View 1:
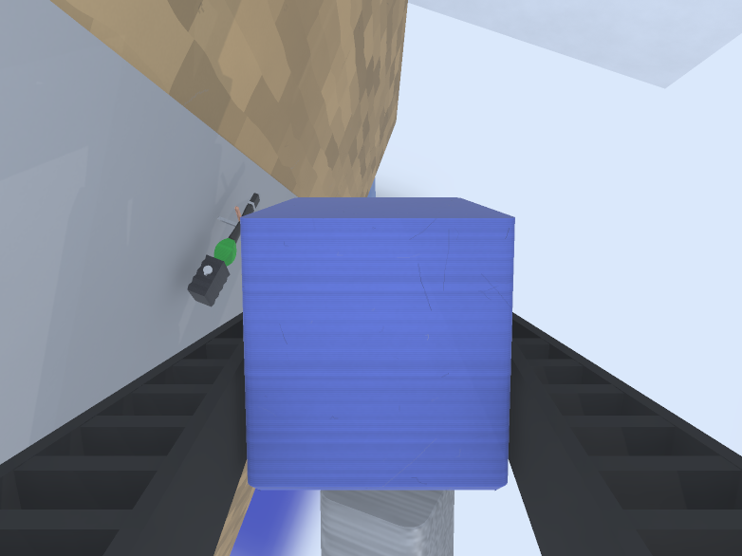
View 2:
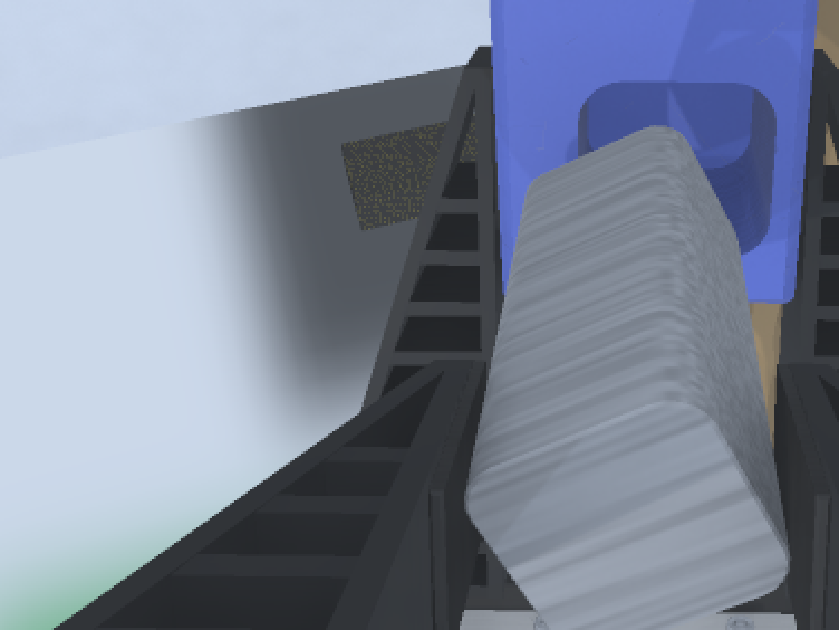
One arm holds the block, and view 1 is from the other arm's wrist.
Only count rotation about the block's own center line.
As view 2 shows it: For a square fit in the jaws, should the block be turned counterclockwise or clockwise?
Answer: Clockwise
